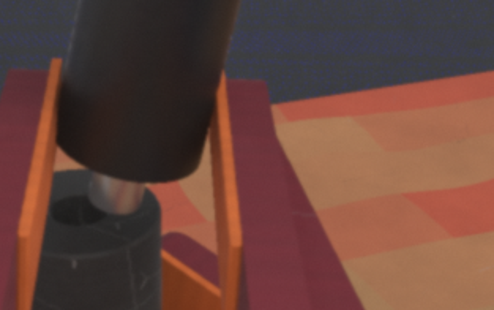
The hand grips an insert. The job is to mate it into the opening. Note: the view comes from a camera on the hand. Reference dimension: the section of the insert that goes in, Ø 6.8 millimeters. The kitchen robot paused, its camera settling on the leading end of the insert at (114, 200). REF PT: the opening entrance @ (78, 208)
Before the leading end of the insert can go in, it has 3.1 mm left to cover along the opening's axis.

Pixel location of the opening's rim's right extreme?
(107, 208)

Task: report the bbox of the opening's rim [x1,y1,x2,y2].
[49, 193, 107, 224]

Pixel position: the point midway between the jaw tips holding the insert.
(136, 98)

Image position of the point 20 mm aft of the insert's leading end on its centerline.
(146, 54)

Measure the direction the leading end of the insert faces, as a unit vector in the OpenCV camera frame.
[-0.20, 0.94, 0.29]

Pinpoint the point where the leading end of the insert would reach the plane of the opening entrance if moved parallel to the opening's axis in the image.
(114, 221)

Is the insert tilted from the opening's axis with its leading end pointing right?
no

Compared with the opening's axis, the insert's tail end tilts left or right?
right

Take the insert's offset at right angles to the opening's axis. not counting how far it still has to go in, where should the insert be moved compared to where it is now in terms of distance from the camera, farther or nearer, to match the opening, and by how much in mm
farther, 3.2 mm

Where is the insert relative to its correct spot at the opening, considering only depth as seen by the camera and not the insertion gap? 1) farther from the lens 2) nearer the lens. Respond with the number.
2

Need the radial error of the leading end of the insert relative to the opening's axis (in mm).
5.5 mm
